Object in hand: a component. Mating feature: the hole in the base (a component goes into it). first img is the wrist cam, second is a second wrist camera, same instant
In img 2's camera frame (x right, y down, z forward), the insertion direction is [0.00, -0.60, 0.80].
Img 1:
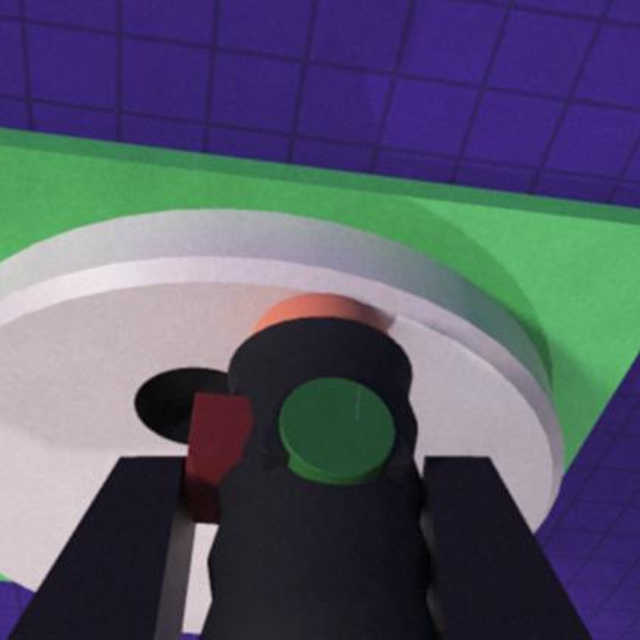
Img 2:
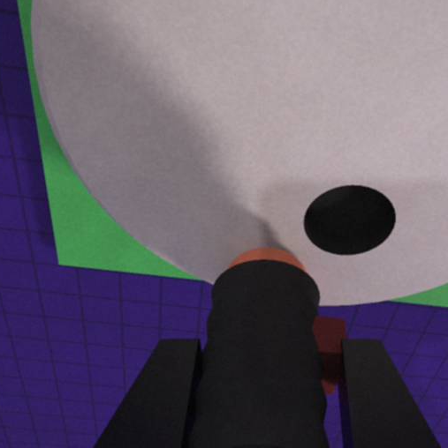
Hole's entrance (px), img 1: (200, 409)
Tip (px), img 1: (320, 338)
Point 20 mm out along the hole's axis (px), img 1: (179, 557)
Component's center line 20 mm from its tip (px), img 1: (319, 490)
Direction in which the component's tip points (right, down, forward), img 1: [-0.01, -0.65, 0.76]
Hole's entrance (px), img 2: (349, 222)
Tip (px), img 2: (266, 275)
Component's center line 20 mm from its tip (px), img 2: (262, 361)
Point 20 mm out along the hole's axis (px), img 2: (362, 306)
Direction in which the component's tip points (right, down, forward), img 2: [0.01, -0.60, 0.80]
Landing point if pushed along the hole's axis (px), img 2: (266, 275)
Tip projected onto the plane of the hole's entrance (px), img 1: (320, 337)
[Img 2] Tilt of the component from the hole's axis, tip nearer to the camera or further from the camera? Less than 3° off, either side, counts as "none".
none
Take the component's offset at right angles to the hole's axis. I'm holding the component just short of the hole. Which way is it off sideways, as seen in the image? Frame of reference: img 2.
Left.
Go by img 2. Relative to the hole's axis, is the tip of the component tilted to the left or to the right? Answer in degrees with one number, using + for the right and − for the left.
0
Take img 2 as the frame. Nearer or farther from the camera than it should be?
farther
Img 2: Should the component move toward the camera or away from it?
toward
